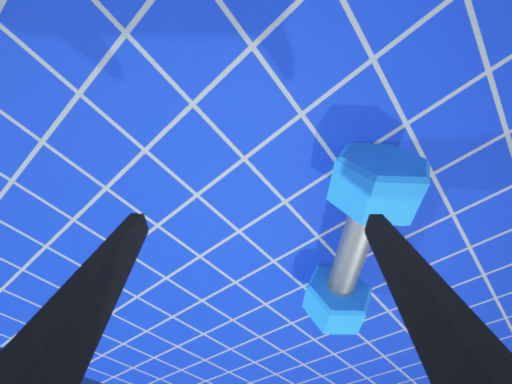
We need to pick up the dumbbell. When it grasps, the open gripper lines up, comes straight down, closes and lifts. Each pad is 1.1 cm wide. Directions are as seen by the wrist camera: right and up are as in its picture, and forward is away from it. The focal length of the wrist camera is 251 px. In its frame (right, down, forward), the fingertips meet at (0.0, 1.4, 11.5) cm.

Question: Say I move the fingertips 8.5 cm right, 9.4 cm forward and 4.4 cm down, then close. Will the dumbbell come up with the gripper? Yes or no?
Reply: No

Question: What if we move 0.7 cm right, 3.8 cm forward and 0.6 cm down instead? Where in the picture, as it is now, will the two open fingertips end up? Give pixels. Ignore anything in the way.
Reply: (185, 223) and (350, 223)

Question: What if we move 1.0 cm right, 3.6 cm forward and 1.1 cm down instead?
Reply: (189, 232) and (356, 232)
